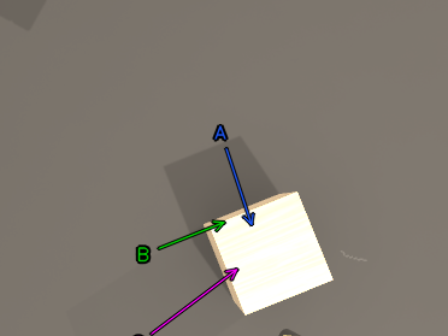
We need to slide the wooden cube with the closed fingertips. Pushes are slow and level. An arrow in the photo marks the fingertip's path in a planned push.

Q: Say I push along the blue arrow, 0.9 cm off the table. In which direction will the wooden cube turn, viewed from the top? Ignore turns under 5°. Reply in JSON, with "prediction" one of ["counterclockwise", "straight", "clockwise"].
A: {"prediction": "straight"}
